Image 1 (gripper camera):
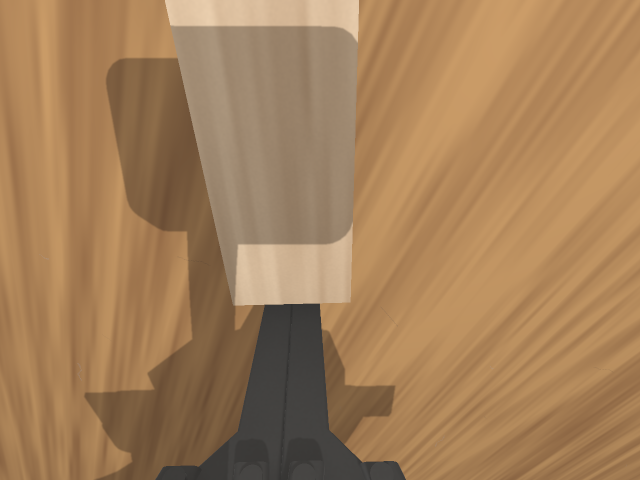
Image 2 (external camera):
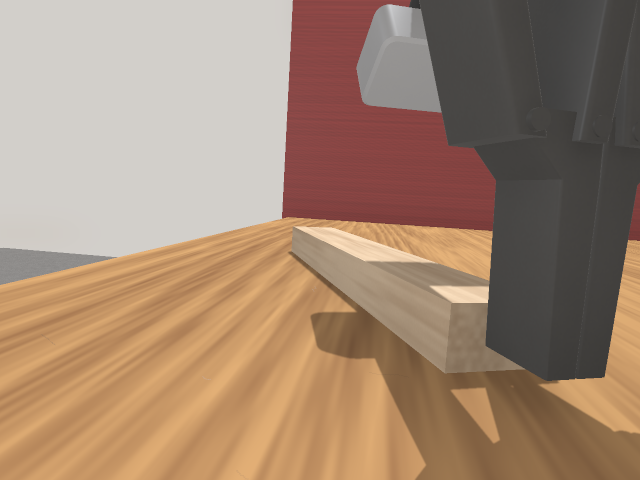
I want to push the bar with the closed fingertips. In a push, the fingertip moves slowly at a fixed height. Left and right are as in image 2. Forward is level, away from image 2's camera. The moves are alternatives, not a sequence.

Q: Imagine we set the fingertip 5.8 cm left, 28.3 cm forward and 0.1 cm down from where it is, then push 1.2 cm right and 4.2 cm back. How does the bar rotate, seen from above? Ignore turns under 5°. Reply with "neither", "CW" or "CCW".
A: neither

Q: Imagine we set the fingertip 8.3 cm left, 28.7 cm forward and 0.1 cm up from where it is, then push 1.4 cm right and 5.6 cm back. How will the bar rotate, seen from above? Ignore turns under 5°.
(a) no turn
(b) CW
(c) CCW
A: a

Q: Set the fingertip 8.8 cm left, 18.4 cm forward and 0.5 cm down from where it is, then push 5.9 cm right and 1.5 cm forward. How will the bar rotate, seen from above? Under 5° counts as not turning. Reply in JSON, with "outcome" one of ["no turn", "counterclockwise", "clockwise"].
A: {"outcome": "clockwise"}

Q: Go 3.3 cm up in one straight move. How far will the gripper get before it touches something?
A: All the way

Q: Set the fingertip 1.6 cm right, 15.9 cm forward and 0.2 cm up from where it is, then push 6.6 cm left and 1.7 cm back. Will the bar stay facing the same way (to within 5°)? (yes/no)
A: no

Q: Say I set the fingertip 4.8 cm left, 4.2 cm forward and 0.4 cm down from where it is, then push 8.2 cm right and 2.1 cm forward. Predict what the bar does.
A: It slides, and turns counterclockwise by about 30° (seen from above).
